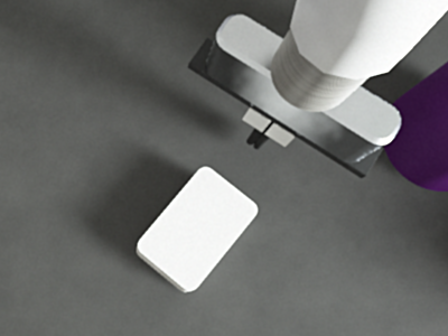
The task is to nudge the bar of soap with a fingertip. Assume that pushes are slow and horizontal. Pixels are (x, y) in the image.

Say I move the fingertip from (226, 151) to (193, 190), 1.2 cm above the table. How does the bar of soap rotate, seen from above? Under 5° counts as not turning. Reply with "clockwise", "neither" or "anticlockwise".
anticlockwise
